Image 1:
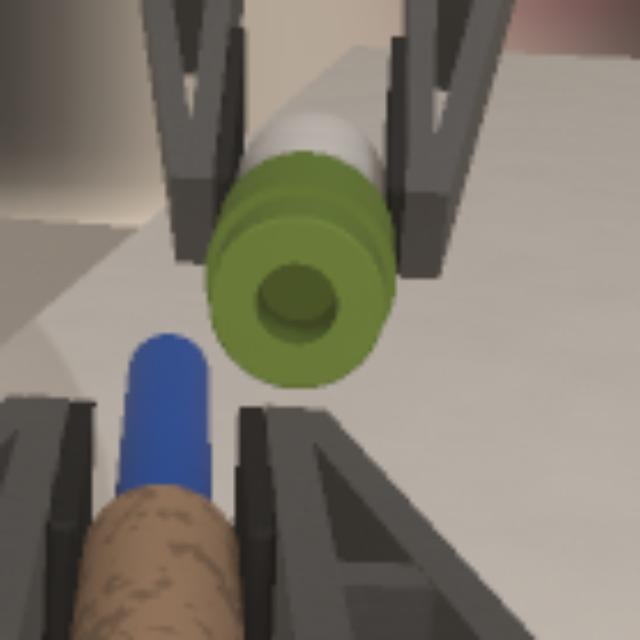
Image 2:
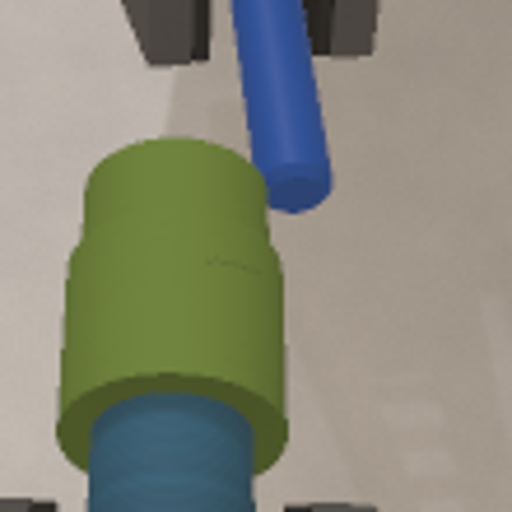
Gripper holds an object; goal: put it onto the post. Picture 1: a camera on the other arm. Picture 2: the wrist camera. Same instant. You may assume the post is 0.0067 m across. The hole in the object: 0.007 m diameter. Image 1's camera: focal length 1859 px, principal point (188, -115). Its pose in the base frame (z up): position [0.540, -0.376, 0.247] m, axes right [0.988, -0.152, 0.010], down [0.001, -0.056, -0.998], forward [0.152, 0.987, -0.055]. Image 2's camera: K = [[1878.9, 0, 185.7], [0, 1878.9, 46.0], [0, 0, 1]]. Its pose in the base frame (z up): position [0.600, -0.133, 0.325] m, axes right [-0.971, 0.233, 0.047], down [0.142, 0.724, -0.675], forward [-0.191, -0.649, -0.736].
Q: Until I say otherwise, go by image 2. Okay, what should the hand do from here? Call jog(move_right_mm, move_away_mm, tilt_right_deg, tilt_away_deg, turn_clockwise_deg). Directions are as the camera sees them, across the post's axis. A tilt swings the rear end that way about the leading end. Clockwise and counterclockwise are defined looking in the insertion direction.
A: jog(9.9, 6.2, 5, 0, 0)
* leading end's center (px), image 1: (296, 304)
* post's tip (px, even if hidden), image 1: (168, 369)
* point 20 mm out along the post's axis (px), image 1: (171, 297)
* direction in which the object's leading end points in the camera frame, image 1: [-0.09, 0.06, -0.99]
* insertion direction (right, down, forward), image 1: [0.00, 0.08, -1.00]
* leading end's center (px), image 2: (176, 193)
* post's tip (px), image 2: (296, 195)
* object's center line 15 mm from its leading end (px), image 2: (173, 348)
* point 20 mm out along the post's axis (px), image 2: (327, 395)
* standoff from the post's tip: 3.2 mm
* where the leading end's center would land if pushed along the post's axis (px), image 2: (173, 164)
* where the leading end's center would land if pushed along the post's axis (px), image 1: (298, 315)
